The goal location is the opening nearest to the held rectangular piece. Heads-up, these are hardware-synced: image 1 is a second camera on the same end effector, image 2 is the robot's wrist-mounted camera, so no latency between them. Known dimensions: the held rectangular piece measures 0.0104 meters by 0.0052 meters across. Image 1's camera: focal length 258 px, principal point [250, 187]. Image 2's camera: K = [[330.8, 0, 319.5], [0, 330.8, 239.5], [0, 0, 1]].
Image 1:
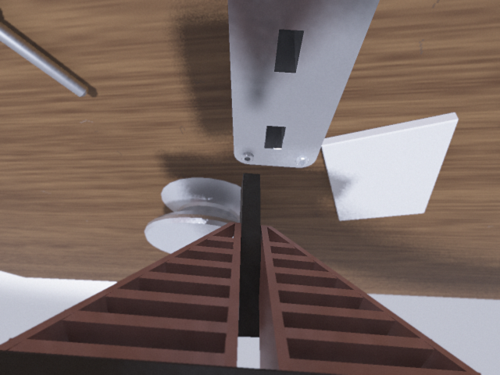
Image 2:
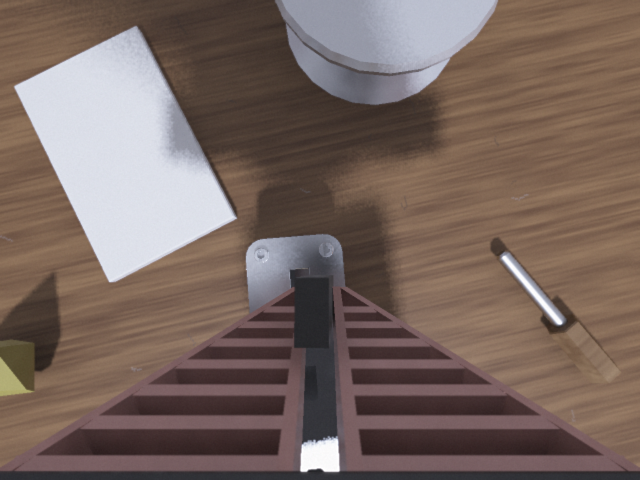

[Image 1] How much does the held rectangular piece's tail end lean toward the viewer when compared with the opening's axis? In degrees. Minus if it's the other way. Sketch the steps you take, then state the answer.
If it were straight, the held rectangular piece would be seen about 57° from end-on
It's seen about 60° from end-on
Its tail end leans 60 - 57 = 3° away from the viewer, so its leading end points toward the viewer
So: -3
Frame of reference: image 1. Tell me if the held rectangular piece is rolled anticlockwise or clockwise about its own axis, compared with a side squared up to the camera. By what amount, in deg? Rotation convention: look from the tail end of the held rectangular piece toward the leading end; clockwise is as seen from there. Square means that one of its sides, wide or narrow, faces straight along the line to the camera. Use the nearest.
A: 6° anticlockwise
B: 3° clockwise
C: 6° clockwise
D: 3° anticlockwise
C
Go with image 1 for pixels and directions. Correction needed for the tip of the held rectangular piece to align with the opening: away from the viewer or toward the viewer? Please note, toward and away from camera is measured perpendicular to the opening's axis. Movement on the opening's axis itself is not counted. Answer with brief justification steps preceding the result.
Leading end at [250, 182], opening at [274, 138]
Gap along the axis ≈ 20.6 mm
Pushed straight in, it lands at [253, 134]
Its miss has a component of 2.6 px toward the viewer
Scale that way ≈ 1.88 px/mm
Offset = 2.6 / 1.88 = 1.4 mm
So: Away
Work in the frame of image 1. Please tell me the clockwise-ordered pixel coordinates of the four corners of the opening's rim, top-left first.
[266, 125], [285, 127], [281, 149], [264, 147]
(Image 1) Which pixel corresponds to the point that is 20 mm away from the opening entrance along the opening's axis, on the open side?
[273, 183]
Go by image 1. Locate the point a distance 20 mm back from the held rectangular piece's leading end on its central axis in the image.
[249, 242]
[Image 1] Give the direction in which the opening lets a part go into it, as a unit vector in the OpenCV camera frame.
[0.06, -0.85, 0.52]
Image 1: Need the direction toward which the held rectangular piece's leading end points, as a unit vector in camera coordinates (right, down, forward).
[0.01, -0.87, 0.49]
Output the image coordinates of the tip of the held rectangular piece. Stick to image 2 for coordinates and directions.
[324, 293]
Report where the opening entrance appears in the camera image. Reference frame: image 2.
[300, 286]
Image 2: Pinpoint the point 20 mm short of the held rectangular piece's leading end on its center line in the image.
[320, 299]
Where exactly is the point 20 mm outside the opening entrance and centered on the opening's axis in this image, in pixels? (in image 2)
[296, 291]
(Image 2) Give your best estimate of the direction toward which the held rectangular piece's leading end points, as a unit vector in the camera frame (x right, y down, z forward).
[0.06, 0.10, 0.99]
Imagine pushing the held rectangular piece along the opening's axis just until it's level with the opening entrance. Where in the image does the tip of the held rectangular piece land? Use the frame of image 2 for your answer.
[323, 287]
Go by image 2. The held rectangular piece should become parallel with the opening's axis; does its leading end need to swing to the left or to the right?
Left
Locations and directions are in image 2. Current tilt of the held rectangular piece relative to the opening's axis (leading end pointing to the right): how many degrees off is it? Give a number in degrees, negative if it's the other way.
3
